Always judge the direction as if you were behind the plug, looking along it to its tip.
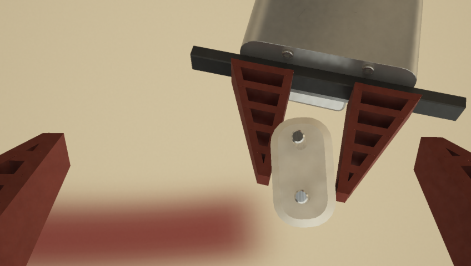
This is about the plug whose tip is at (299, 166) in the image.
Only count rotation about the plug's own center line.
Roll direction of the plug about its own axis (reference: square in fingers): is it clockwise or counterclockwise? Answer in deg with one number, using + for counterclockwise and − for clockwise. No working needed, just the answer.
-14.9
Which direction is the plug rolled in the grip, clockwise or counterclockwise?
clockwise
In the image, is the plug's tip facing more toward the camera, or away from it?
toward
